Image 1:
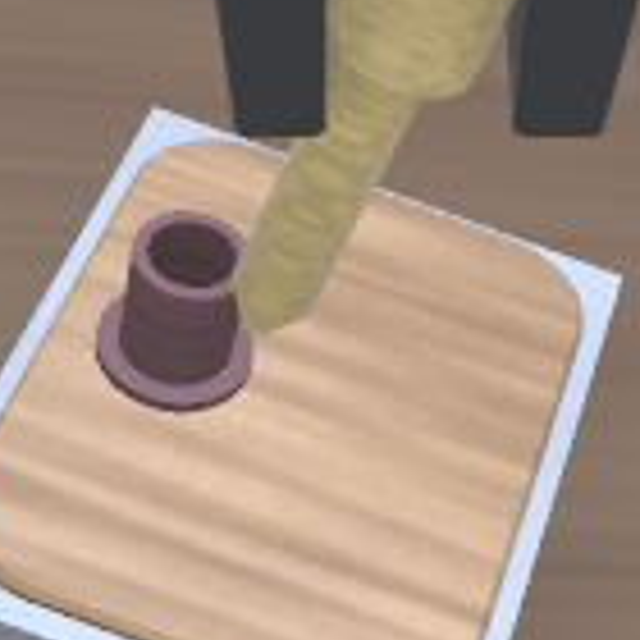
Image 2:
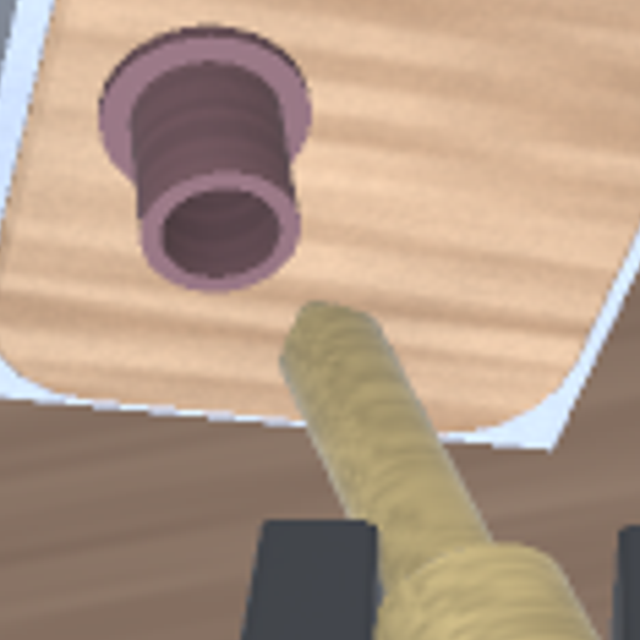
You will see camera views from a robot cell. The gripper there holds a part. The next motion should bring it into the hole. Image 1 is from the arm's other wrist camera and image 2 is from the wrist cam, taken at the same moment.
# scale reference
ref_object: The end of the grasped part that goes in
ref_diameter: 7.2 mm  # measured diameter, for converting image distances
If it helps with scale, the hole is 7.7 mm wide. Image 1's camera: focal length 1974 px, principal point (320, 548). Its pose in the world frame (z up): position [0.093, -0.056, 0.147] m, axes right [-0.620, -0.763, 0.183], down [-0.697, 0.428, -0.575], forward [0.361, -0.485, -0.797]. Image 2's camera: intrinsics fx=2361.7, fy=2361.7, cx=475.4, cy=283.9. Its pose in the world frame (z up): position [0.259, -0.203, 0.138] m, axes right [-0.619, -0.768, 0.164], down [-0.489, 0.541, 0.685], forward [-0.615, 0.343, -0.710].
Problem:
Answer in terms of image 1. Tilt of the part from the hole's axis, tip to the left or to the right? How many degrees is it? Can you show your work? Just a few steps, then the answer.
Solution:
Tip at (255, 326)
30 mm back along its center line: (395, 40)
If it were straight, that would be at (321, 46)
The difference has a component of 72.7 px to the right
At about 13.88 px/mm, that's 72.7 / 13.88 = 5.2 mm
Its tail end leans asin(5.2 / 30) = 10° that way, so its tip points to the left
Answer: Left, 10°

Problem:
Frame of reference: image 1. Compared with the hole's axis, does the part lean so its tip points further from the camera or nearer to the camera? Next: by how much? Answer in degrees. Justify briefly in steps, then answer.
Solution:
If it were straight, the part would be seen about 43° from end-on
It's seen about 50° from end-on
Its tail end leans 50 - 43 = 7° further from the camera, so its tip points nearer to the camera
Answer: Nearer, 7°

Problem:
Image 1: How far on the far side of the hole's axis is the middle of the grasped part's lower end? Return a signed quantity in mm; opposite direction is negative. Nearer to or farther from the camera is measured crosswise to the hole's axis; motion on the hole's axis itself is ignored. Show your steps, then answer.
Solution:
Image 1: tip at (255, 326), hole at (192, 254)
Image 2: tip at (312, 313), hole at (220, 234)
Let g be the gap along the axis, d the offset away from image 1's camera, and s the offset to the right in image 1
s ≈ 6.4 mm
In image 1 it looks -4.8 mm out along the axis: 0.7 g + 0.71 d - 0.02 s = -4.8
In image 2 it looks 6.0 mm out along the axis: 0.67 g - 0.73 d + 0.11 s = 6.0
Solving: g = 0.4 mm, d = -6.9 mm
Answer: -6.9
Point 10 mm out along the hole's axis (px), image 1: (208, 169)
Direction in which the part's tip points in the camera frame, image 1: [-0.36, 0.61, 0.70]
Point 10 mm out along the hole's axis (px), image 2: (235, 343)
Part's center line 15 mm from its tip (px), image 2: (384, 457)
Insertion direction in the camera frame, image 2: [-0.16, -0.68, 0.71]
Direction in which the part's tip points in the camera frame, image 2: [-0.35, -0.59, 0.73]
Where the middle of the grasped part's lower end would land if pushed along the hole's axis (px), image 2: (312, 309)
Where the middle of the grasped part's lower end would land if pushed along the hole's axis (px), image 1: (254, 329)
